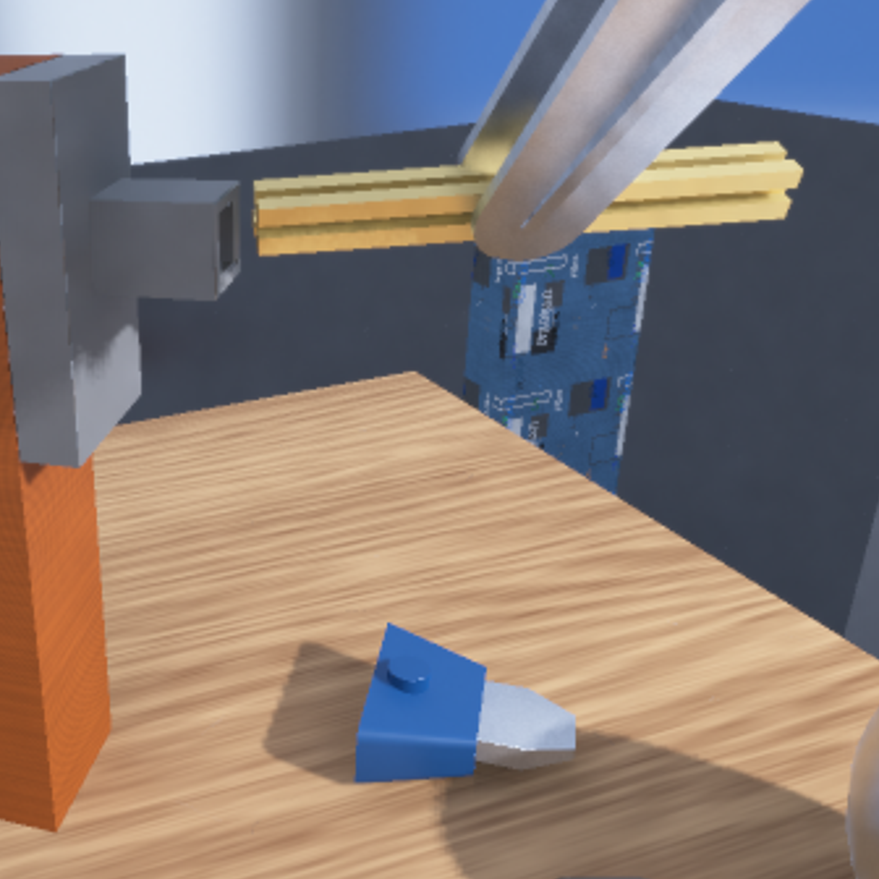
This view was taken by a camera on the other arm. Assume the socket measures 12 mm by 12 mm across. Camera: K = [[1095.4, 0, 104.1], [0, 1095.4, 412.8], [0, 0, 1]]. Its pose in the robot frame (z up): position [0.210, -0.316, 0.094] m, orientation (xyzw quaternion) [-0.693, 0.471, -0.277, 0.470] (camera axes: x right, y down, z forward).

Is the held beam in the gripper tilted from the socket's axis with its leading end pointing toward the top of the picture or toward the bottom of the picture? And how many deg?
down, 6°

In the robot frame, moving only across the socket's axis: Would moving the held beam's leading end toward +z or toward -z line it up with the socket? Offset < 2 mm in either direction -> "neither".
-z

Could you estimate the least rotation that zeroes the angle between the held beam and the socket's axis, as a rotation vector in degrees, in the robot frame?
[1, 0, -20]

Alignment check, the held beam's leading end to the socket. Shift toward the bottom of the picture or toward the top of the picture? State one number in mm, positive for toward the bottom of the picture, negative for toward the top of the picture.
4.2

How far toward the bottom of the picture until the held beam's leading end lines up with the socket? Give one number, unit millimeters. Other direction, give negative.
4.2

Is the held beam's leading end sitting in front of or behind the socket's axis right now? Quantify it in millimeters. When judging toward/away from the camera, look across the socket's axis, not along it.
in front, 1.0 mm

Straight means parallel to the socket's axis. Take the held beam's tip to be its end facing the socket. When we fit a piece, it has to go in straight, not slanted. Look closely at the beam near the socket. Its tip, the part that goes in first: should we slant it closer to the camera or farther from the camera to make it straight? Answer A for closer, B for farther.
B

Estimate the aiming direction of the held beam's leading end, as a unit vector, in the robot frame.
[-0.39, 0.92, -0.02]

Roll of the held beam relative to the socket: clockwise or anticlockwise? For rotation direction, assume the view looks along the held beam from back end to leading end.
anticlockwise

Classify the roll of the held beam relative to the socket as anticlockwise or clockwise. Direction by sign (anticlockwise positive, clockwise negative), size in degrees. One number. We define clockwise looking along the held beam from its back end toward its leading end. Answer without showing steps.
19

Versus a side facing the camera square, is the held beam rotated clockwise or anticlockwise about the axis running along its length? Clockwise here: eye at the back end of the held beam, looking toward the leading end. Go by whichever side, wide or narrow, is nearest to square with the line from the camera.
anticlockwise
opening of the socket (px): (228, 239)
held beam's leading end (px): (256, 218)
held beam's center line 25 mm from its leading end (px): (391, 208)
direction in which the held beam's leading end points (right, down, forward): [-1.00, 0.07, 0.04]
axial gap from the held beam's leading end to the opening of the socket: 5.3 mm
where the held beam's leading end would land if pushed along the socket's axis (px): (228, 217)
